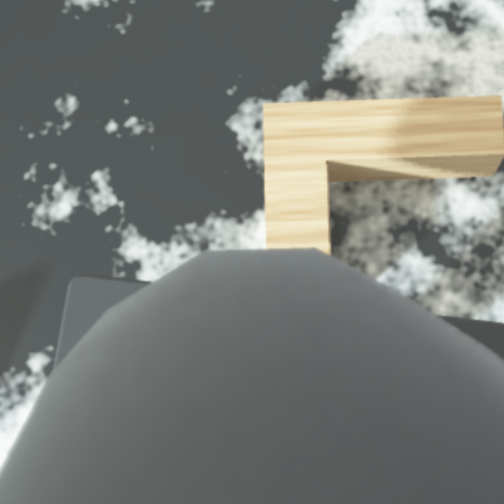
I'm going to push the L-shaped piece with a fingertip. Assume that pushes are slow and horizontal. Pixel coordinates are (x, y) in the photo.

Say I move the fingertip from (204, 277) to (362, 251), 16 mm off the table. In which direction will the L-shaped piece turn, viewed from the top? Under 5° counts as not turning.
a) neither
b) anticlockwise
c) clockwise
b
